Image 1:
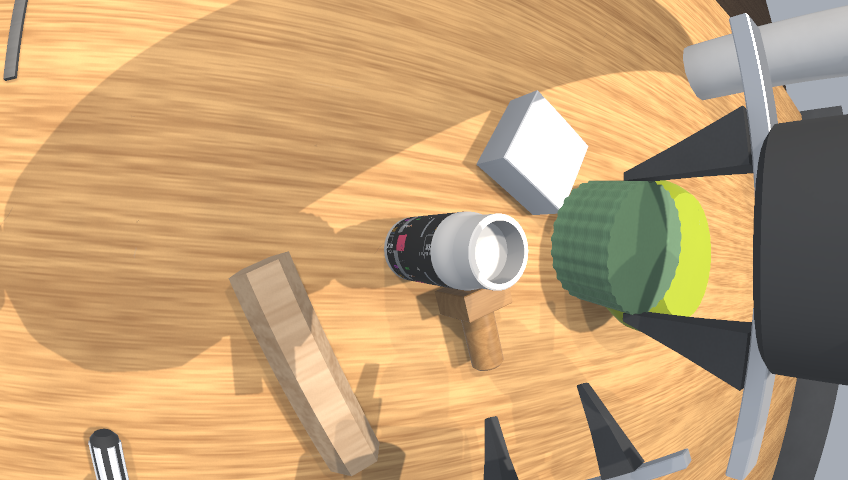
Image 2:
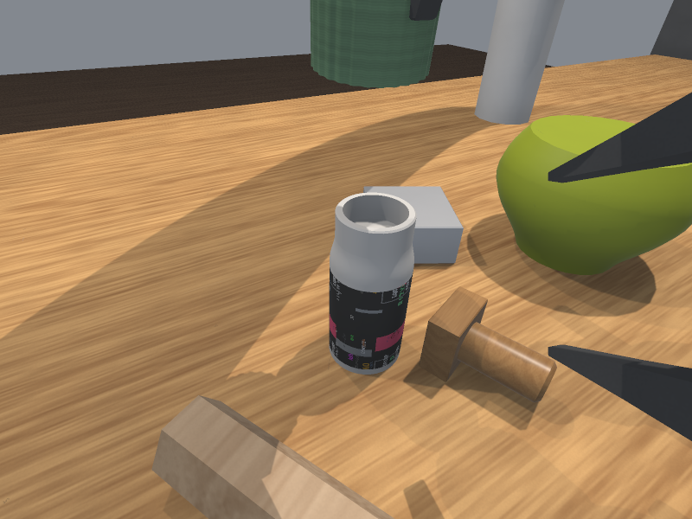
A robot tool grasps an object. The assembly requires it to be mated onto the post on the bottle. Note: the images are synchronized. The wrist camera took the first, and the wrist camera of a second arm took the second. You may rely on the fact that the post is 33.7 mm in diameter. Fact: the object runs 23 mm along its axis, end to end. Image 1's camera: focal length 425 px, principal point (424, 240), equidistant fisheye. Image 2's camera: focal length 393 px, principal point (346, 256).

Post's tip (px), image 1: (500, 252)
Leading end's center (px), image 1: (594, 240)
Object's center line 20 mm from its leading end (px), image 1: (642, 247)
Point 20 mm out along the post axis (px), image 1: (532, 253)
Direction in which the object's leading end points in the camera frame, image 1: [-0.43, -0.11, 0.90]
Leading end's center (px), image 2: (370, 66)
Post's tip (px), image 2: (375, 210)
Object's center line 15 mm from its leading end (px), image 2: (374, 14)
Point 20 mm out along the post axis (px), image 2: (379, 164)
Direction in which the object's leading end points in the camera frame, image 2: [-0.05, 0.73, 0.68]
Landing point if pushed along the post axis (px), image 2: (361, 207)
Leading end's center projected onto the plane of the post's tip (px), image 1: (494, 240)
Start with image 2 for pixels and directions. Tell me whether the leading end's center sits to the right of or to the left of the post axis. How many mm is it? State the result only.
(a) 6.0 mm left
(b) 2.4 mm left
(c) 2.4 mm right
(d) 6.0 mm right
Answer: a
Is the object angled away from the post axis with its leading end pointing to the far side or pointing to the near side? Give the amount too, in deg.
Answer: Far side, 7.0°
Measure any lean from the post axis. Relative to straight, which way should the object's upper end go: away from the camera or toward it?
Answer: Its upper end should go away from the camera.
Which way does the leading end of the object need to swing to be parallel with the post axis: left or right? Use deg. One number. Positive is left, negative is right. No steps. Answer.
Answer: -1.5
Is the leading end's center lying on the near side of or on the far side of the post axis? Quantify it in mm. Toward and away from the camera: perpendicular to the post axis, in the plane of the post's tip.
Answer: Far side, 1.6 mm
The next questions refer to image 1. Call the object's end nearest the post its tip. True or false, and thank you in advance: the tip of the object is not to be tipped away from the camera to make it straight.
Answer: True
